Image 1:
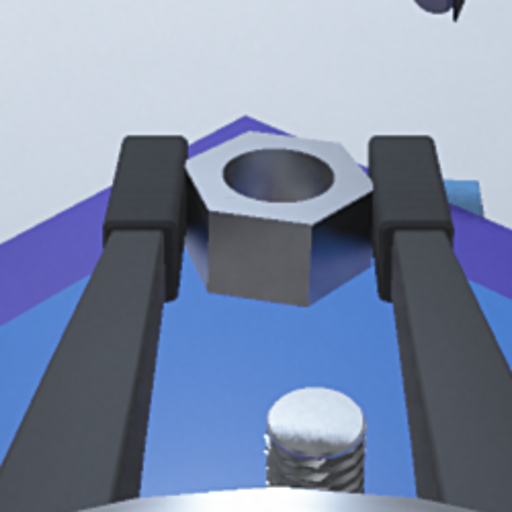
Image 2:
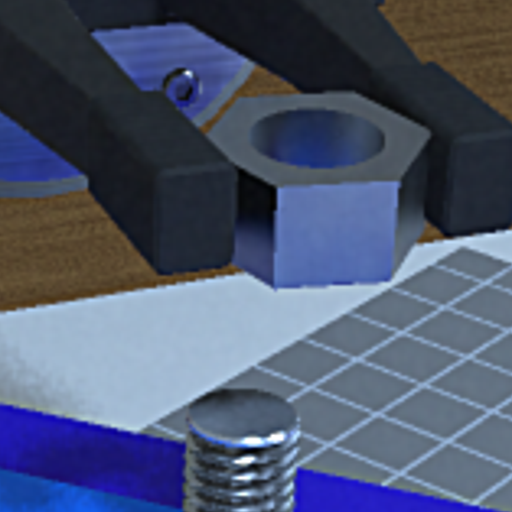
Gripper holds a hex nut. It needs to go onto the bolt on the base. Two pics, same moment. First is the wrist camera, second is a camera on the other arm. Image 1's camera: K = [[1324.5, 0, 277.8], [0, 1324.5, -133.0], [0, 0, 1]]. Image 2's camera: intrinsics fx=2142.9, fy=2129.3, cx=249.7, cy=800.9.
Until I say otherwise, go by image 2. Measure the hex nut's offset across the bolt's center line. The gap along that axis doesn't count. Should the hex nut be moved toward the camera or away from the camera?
away from the camera
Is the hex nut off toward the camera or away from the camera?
toward the camera
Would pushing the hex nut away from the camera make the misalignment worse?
No
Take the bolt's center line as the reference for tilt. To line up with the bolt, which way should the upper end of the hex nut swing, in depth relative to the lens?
Away from the lens
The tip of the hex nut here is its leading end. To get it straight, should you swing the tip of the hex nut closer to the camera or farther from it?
closer
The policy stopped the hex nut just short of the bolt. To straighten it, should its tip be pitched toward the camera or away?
Its tip should be pitched toward the camera.
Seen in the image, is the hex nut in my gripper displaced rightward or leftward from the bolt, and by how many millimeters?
Rightward, 6 mm
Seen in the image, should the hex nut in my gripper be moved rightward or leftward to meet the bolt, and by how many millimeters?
Leftward, 6 mm
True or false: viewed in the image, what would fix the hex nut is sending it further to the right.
False
